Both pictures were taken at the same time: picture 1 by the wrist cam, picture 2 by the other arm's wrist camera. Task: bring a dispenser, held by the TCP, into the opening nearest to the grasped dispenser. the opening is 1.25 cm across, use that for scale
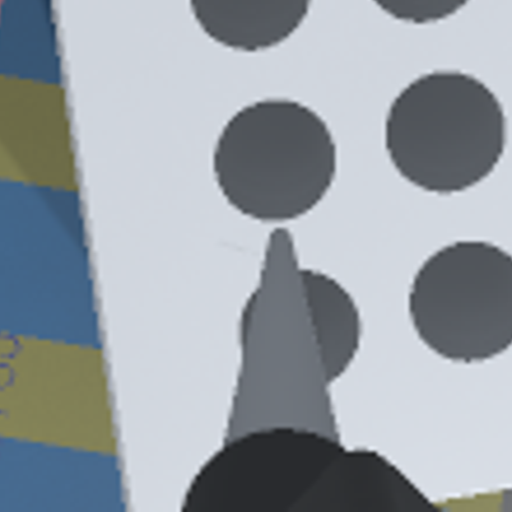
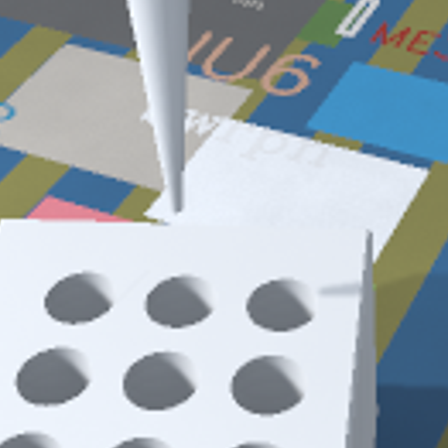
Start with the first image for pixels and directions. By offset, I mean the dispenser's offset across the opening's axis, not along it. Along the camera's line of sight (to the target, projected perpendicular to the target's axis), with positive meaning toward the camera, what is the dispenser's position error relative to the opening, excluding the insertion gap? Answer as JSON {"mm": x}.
{"mm": 1.0}

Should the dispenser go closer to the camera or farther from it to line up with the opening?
Farther

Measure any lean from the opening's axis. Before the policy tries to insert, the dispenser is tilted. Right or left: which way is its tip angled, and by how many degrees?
Right, 3 degrees

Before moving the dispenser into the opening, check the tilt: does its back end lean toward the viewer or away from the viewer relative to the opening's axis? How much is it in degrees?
1° toward
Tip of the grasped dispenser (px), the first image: (280, 238)
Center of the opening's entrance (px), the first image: (275, 160)
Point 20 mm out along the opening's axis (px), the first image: (288, 245)
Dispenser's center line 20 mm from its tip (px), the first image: (281, 342)
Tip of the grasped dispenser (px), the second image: (176, 209)
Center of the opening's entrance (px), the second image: (181, 301)
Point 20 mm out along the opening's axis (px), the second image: (170, 213)
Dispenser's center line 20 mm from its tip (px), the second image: (168, 109)
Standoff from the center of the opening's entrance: 20.4 mm
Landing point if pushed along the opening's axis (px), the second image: (187, 298)
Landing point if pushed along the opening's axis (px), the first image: (268, 152)
